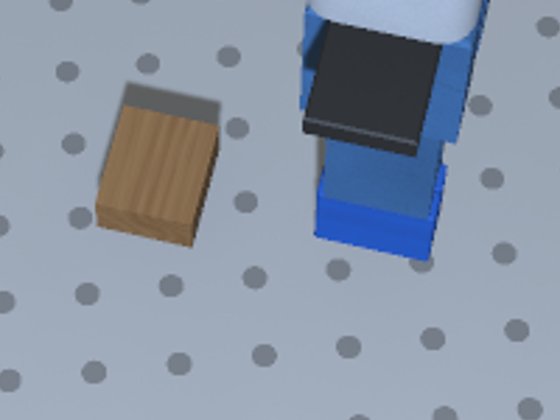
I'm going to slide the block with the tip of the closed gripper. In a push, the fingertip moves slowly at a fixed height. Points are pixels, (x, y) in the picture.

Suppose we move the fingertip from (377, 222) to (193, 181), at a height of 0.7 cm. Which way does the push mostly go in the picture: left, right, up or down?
left

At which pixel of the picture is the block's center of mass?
(158, 176)

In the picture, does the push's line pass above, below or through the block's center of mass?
Through it

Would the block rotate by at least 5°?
No
